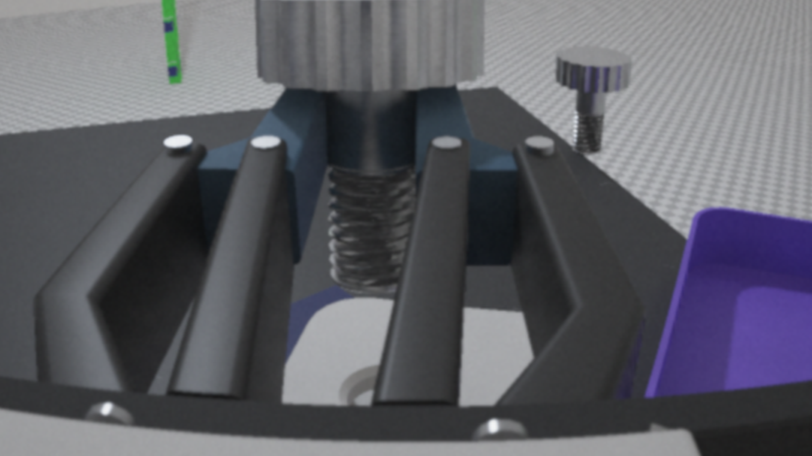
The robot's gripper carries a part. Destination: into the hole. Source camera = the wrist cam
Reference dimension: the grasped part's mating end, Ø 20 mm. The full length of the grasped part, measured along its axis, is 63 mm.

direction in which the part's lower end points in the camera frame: [0.00, 0.98, 0.19]
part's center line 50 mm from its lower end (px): (370, 56)
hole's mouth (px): (386, 393)
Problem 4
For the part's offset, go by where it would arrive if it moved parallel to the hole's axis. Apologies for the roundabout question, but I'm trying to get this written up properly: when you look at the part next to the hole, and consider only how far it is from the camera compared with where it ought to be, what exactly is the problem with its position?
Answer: It's too close to the camera
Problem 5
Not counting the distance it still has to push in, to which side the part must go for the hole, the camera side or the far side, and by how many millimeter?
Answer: To the far side, 2.2 mm.
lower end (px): (374, 277)
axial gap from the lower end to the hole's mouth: 37.1 mm
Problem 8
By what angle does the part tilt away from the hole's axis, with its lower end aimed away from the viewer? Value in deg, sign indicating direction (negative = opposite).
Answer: -8.9
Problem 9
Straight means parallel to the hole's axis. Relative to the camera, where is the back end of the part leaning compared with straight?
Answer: Away from the camera
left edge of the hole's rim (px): (346, 394)
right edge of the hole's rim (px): (426, 391)
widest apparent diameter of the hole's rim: 79 px
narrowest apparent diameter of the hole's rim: 51 px
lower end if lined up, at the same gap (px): (382, 271)
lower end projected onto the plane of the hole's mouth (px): (378, 399)
